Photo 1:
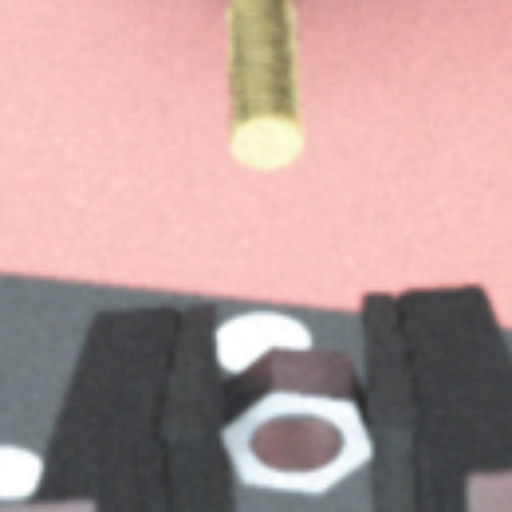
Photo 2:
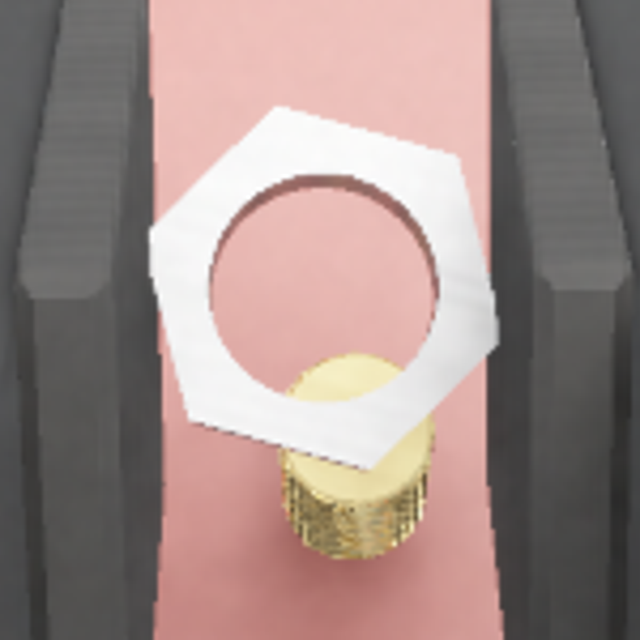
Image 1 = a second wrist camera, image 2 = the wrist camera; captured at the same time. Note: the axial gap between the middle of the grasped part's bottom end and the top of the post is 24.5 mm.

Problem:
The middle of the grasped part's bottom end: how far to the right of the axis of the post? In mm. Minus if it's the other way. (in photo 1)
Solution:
1
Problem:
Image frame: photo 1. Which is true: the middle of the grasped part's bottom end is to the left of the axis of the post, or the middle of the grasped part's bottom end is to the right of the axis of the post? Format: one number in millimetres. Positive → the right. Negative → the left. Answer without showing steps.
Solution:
1
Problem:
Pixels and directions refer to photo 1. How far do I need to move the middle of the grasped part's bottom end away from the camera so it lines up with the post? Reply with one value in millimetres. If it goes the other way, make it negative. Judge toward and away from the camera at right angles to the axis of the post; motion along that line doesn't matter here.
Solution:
0
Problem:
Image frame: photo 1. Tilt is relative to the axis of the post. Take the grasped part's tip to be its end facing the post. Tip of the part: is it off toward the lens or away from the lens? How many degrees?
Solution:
Away from the lens, 8°
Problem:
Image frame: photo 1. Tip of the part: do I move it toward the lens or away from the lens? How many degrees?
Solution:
Toward the lens, 8°
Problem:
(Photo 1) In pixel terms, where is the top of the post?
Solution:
(266, 144)
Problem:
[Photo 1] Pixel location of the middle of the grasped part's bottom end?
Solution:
(295, 390)
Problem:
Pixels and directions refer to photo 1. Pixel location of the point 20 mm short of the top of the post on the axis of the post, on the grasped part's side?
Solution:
(275, 343)
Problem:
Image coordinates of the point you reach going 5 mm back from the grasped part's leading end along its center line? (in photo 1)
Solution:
(297, 442)
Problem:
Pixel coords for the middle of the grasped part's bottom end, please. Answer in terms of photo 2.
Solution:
(321, 298)
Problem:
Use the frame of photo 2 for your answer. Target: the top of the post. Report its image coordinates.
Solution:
(356, 428)
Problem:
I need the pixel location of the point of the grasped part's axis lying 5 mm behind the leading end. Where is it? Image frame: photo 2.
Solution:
(323, 287)
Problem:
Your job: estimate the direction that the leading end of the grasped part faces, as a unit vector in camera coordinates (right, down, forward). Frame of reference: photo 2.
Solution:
[0.00, 0.04, 1.00]
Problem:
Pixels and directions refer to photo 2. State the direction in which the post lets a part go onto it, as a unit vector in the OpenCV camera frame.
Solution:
[0.01, 0.18, 0.98]
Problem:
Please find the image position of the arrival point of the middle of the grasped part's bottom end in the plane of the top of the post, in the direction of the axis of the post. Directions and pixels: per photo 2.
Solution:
(322, 431)
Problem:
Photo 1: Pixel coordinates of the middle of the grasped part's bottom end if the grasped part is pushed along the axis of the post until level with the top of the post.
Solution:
(282, 141)
